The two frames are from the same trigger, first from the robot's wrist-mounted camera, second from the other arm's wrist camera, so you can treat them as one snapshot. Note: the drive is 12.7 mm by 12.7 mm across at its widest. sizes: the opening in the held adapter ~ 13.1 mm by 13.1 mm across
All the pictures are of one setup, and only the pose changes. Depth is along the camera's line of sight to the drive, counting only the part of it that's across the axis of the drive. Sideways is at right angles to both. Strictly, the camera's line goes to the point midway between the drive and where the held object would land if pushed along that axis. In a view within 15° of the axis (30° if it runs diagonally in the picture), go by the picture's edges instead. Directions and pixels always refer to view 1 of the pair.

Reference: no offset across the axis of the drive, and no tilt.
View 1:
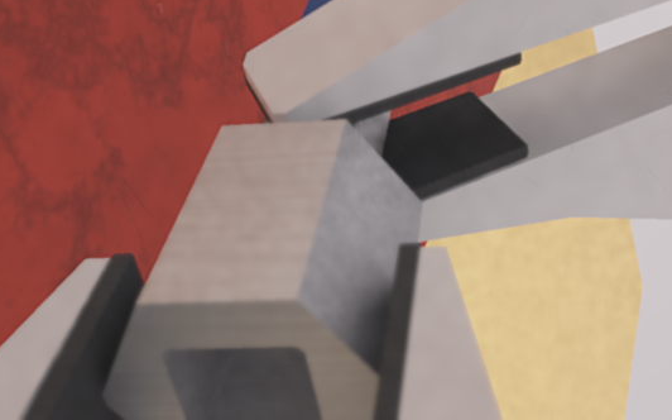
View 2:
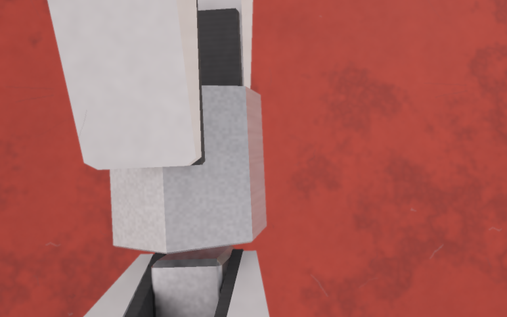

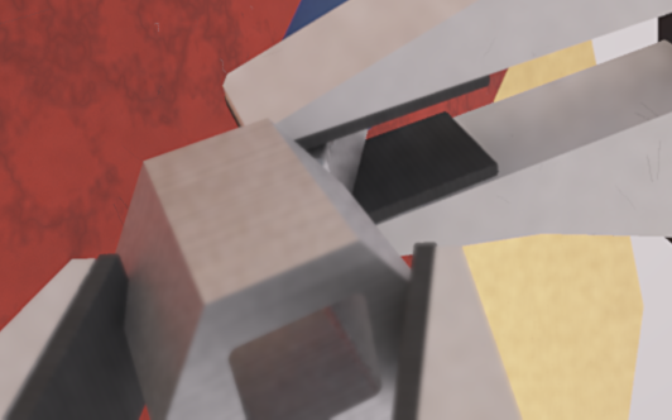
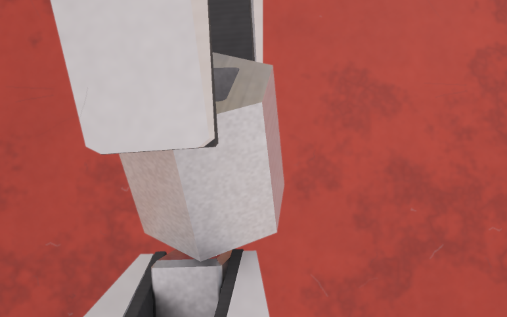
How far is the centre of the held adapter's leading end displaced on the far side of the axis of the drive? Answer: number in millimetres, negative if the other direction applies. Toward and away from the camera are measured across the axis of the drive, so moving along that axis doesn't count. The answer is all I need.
-1.2
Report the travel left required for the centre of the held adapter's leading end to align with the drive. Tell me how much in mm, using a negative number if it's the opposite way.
-5.2

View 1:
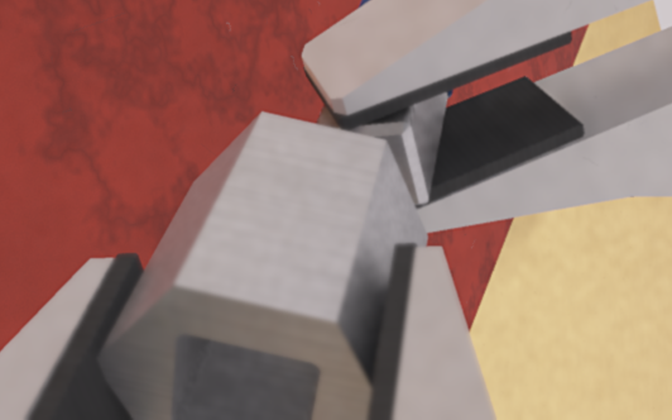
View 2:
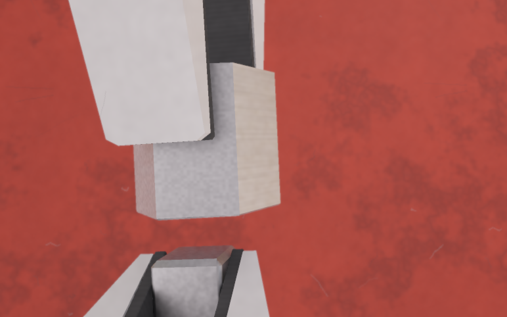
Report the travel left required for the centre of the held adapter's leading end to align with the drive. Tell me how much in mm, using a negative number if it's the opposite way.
-5.4
